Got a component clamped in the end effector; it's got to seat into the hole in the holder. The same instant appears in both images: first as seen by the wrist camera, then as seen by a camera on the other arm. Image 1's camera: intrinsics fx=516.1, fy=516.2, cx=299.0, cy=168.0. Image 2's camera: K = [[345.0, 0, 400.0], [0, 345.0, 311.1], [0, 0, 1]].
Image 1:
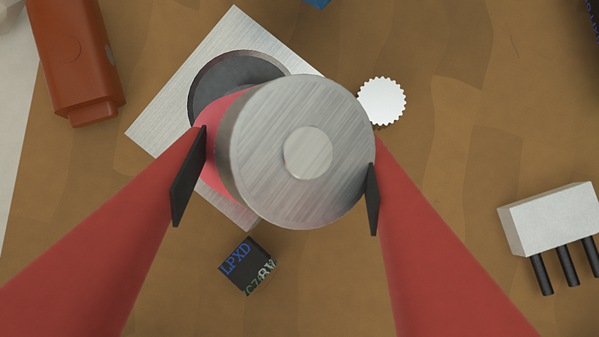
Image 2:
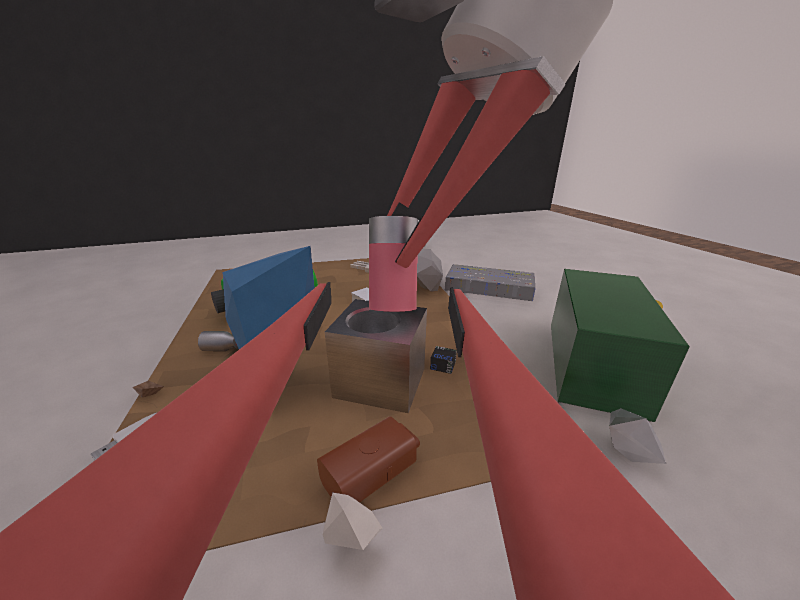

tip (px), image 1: (240, 145)
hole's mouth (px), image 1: (244, 105)
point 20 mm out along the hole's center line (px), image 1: (239, 91)
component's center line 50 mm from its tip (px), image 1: (290, 150)
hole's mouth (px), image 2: (373, 319)
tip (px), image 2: (392, 308)
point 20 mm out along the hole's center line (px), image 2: (372, 292)
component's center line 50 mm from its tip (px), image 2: (393, 235)
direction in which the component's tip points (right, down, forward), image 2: [-0.01, 0.99, 0.13]
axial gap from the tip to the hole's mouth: 0.6 cm
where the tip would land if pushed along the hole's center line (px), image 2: (392, 315)
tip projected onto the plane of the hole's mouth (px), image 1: (242, 147)
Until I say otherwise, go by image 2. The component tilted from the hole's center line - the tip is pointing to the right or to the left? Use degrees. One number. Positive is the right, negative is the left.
-1
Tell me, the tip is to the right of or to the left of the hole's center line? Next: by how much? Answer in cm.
right, 1.4 cm
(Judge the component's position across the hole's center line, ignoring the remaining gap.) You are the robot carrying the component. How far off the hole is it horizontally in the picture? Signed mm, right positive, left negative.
+14 mm
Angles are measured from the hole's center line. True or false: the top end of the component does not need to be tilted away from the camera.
True
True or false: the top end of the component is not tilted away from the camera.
False
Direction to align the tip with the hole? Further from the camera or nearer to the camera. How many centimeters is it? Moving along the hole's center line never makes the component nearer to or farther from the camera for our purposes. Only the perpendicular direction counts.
nearer, 0.4 cm
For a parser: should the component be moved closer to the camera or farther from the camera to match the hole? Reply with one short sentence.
It should be moved closer to the camera.
